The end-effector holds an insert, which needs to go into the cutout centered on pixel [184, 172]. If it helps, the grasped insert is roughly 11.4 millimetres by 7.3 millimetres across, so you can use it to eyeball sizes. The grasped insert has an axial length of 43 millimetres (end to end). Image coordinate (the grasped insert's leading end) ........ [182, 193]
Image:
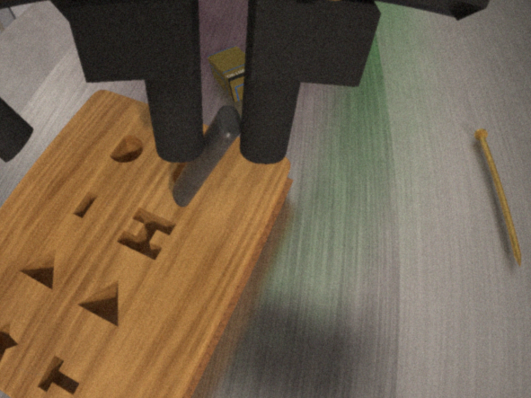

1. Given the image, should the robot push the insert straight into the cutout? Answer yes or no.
No. Swing the insert's back end 17.8° to the left and 4.6° further from the camera, pivoting on its tip. Twist it 23.9° clockwise, as seen from its back end. Move the insert 1 mm to the right and 13 mm further from the camera. Then slide it straight in.
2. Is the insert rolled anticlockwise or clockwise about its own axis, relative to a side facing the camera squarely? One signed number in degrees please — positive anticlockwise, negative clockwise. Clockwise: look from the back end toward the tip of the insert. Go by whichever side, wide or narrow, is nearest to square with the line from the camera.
24.2
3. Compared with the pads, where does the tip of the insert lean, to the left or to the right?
left
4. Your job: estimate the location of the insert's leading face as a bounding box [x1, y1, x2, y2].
[173, 181, 190, 206]
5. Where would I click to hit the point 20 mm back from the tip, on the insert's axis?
[200, 164]
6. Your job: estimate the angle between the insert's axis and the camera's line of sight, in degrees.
32.6
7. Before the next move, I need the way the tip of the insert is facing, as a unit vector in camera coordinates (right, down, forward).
[-0.35, 0.33, 0.87]
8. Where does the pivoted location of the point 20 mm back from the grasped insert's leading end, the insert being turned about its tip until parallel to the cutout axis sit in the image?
[181, 158]
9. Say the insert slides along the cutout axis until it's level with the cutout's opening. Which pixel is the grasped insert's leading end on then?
[182, 200]
